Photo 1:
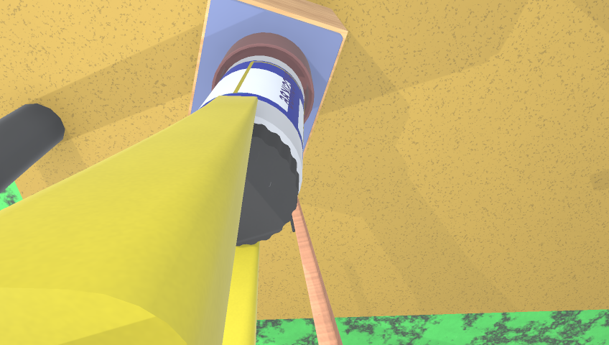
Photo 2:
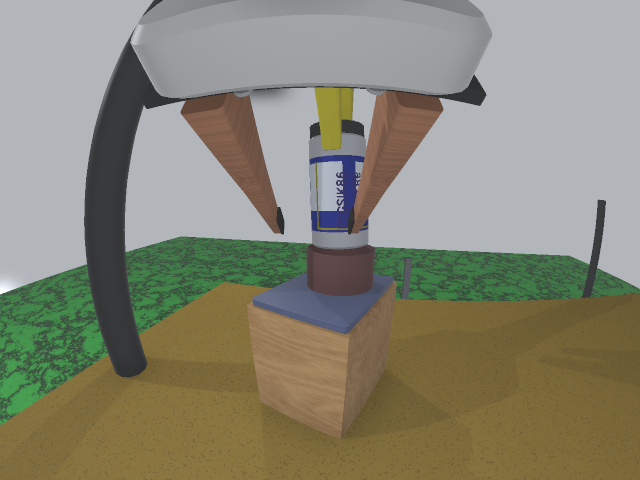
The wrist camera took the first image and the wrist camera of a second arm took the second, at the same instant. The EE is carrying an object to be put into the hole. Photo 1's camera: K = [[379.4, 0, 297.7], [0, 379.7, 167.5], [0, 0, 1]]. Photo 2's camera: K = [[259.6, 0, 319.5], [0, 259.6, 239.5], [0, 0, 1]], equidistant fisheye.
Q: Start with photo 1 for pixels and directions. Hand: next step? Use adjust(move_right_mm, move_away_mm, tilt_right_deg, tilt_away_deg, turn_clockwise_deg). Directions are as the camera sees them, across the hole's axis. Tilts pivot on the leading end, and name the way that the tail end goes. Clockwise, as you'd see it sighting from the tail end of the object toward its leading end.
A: adjust(0.5, -0.1, 3, 1, 0)
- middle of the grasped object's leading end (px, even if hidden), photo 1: [262, 98]
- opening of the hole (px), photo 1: [263, 96]
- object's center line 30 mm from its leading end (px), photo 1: [256, 114]
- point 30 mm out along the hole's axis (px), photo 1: [260, 113]
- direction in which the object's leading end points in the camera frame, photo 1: [0.02, -0.48, 0.88]
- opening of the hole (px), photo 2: [340, 247]
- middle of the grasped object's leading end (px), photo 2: [340, 244]
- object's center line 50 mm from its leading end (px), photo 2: [339, 191]
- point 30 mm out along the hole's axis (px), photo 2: [341, 216]
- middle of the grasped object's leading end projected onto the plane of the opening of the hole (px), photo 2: [340, 247]
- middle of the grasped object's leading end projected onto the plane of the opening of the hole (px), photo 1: [262, 96]
